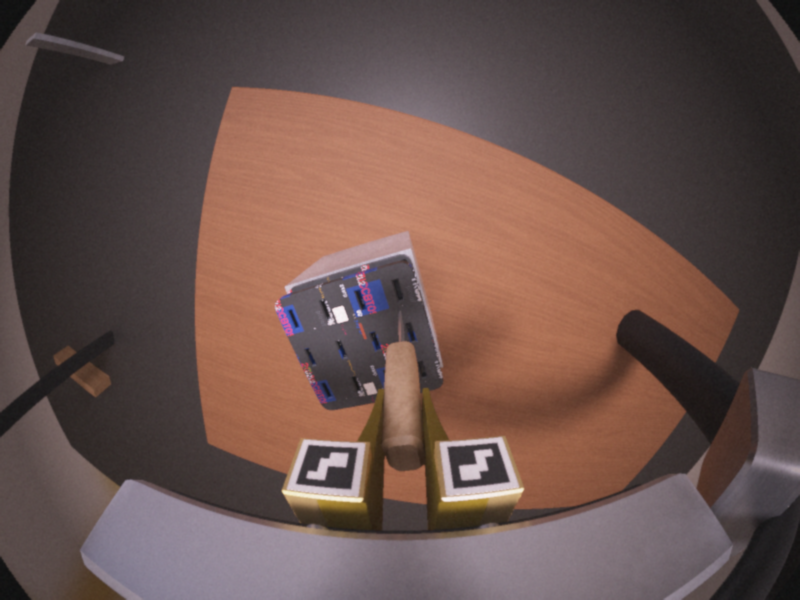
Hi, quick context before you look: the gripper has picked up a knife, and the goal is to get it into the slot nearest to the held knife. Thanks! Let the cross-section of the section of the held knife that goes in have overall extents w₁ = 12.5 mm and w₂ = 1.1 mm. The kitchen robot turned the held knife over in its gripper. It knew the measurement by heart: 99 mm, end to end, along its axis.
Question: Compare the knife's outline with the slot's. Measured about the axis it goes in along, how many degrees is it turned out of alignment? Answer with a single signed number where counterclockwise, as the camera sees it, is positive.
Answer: -6 degrees
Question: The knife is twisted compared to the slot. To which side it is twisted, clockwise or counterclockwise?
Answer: Clockwise
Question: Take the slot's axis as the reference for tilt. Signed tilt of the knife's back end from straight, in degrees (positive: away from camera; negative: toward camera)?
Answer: +4°
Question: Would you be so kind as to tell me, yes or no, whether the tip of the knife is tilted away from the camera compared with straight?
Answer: No
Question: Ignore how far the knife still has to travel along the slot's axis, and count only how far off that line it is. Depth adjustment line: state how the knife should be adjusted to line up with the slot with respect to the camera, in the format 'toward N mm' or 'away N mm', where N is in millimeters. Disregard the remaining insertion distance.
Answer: toward 7.4 mm
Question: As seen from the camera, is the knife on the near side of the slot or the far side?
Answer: far
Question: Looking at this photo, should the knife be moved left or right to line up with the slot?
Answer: It should be moved left.
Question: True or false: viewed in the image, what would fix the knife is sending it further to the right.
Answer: False
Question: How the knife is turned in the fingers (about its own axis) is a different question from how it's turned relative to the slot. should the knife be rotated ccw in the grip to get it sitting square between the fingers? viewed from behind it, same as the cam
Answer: no
